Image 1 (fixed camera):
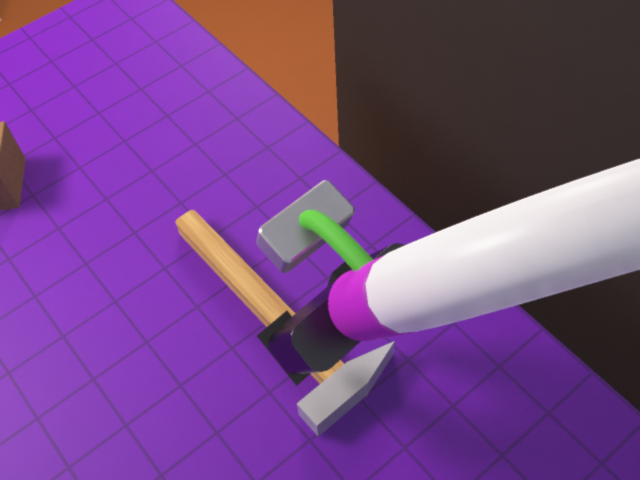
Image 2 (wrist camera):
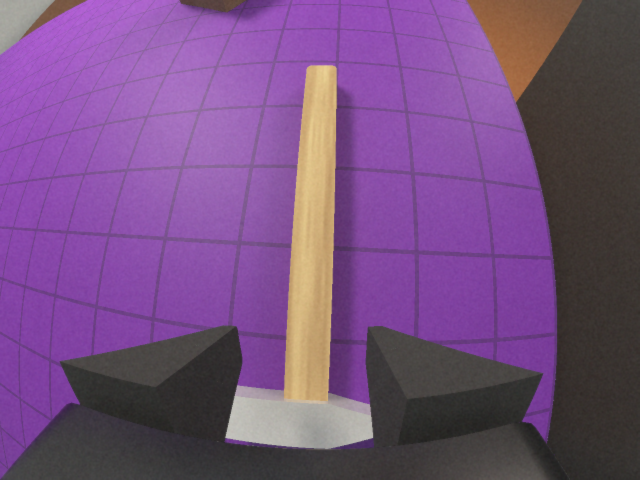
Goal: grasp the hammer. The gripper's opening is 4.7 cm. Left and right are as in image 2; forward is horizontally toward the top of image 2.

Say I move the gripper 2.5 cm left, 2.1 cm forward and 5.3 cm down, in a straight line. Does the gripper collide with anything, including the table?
Yes
